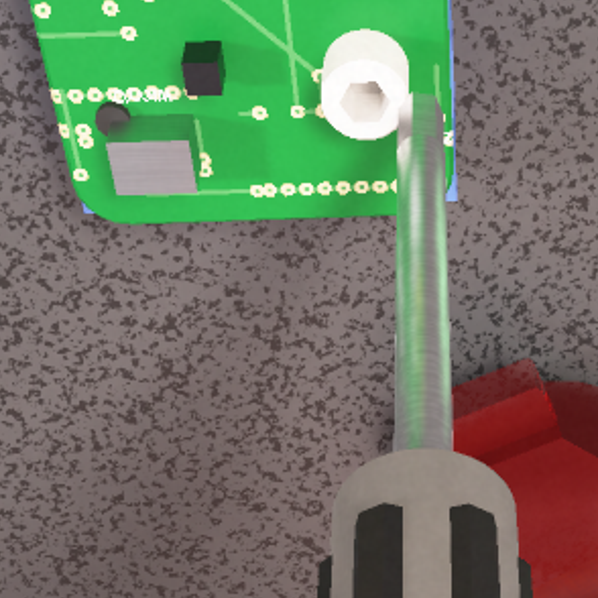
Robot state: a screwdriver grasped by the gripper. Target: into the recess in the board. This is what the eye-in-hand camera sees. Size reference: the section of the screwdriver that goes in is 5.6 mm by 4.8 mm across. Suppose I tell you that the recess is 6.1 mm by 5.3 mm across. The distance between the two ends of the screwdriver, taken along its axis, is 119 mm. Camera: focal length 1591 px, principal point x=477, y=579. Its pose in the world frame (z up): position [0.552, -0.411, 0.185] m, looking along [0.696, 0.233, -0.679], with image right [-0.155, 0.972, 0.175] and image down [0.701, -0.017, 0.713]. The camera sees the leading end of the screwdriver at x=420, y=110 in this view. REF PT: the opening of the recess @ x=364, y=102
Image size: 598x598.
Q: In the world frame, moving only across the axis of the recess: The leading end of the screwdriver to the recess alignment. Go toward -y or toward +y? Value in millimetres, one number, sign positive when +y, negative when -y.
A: -6.6
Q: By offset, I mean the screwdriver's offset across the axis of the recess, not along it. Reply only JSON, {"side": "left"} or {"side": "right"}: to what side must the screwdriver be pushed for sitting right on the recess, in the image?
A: {"side": "left"}
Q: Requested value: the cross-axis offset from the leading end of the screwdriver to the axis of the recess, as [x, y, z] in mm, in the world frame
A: [0.0, -6.6, -0.9]
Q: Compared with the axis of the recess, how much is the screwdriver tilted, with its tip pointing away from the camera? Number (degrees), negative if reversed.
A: 0
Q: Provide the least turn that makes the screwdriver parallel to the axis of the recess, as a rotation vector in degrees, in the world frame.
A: [0, 0, 0]
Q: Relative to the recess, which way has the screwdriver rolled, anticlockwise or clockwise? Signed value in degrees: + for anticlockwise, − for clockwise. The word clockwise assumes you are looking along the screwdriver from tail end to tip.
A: -11
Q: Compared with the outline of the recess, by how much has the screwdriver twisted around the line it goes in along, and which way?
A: Clockwise, 11°.
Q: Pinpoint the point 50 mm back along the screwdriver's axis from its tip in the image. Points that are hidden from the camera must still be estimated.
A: x=423, y=378
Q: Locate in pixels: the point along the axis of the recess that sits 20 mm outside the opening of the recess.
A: x=361, y=196
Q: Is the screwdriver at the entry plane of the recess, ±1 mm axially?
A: Yes
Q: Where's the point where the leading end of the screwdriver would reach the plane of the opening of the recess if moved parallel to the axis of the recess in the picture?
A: x=420, y=109
